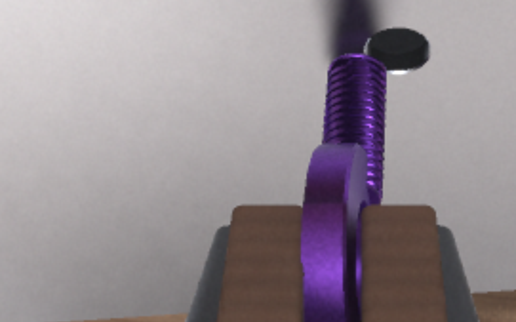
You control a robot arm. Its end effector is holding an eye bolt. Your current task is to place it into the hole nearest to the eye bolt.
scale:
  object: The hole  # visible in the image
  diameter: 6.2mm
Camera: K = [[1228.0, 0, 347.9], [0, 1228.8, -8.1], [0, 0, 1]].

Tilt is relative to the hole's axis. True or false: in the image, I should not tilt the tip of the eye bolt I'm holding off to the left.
False
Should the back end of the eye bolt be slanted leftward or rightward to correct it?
It should be slanted rightward.
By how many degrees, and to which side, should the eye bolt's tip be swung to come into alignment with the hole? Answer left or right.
3 degrees, left
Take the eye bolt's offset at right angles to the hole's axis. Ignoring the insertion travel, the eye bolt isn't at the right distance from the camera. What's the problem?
It's too far from the camera.
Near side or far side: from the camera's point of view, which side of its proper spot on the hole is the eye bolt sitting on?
Far side
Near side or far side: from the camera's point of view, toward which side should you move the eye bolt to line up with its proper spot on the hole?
Near side
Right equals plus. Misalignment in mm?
-4 mm
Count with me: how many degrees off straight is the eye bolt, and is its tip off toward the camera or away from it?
4 degrees, toward the camera.
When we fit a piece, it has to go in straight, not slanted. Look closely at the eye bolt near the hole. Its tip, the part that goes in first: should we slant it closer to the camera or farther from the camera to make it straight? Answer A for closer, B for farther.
B
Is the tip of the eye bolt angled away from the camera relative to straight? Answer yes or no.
no
